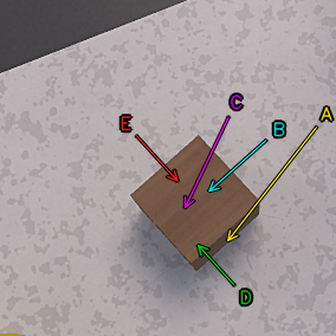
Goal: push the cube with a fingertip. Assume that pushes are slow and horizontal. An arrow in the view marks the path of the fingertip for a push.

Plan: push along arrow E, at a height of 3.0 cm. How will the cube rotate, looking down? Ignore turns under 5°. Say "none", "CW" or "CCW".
none
